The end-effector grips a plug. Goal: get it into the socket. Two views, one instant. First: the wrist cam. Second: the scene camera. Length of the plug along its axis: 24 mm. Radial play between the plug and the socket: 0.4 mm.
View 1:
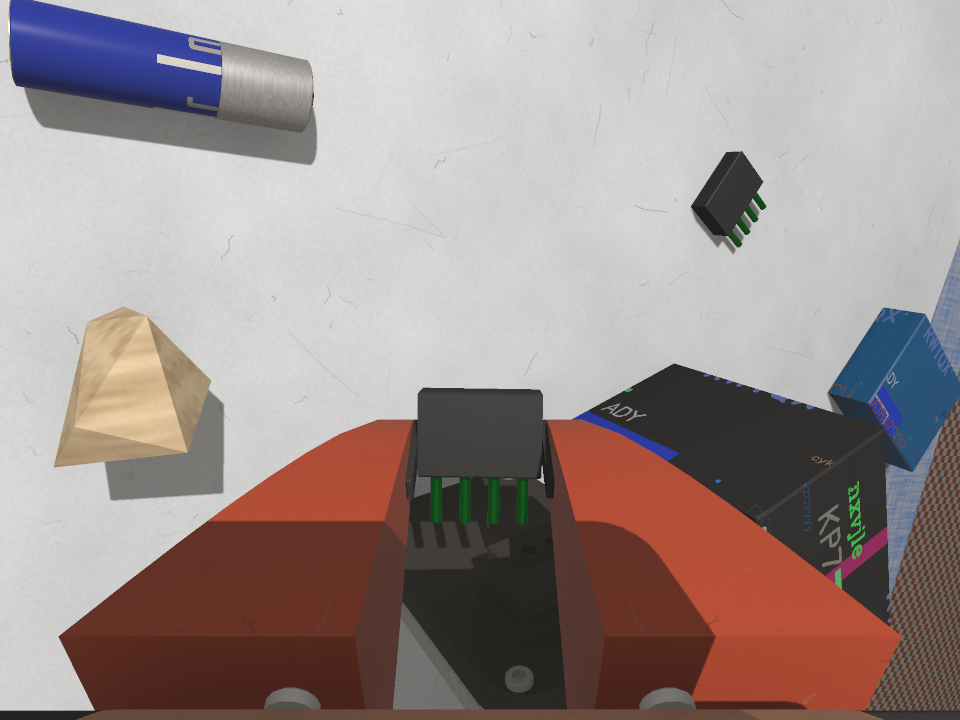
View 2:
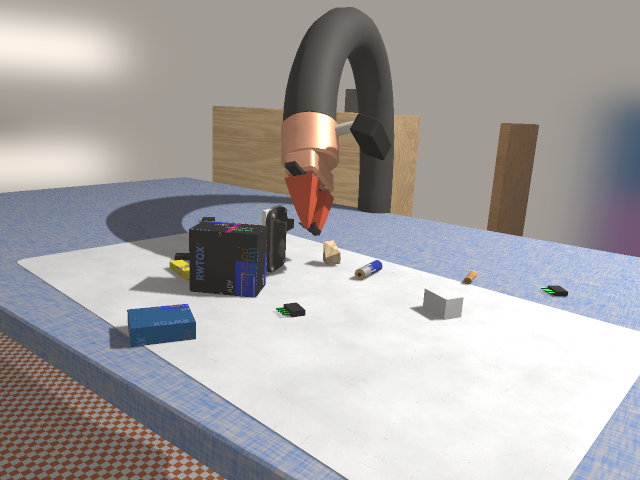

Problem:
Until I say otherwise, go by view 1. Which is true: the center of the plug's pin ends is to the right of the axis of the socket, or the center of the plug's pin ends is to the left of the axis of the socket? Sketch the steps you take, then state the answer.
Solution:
Leading end at [478, 522], socket at [562, 535]
Gap along the axis ≈ 8.2 mm
Pushed straight in, it lands at [482, 562]
Its miss has a component of 81.4 px left
Scale that way ≈ 5.4 px/mm
Offset = 81.4 / 5.4 = 15.1 mm
=> left

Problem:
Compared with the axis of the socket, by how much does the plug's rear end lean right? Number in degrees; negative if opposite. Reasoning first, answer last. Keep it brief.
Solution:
Leading end at [478, 522]
20 mm back along its center line: [480, 410]
If it were straight, that would be at [469, 417]
The difference has a component of 10.4 px right
At about 5.82 px/mm, that's 10.4 / 5.82 = 1.8 mm
Its rear end leans asin(1.8 / 20) = 5° that way, so its leading end points left
=> 5

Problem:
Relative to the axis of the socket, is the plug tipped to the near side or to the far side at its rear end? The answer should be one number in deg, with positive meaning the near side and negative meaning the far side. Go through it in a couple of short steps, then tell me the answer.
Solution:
If it were straight, the plug would be seen about 59° from end-on
It's seen about 72° from end-on
Its rear end leans 72 - 59 = 13° to the far side, so its leading end points to the near side
=> -13

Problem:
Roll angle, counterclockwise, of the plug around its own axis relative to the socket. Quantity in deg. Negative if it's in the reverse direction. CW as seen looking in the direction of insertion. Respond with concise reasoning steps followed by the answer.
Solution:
Across its leading end, its midline runs from [431, 521] to [527, 523]
Matched to the socket, that would run from [435, 529] to [519, 515]
So it's rolled about 30° clockwise
=> -30

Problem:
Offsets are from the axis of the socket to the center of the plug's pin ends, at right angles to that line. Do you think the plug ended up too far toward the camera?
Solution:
Yes

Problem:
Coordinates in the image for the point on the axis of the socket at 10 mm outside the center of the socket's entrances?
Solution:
[559, 488]

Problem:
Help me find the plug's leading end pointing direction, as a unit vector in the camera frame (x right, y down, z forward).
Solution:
[-0.01, 1.00, 0.08]

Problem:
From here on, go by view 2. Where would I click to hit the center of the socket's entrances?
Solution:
[289, 225]

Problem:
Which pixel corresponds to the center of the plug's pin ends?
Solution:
[301, 225]

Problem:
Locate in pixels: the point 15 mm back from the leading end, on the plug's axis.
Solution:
[311, 228]

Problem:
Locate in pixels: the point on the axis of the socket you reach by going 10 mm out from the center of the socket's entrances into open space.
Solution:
[297, 226]

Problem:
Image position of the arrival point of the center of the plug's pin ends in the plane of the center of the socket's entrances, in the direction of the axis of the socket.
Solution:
[295, 224]
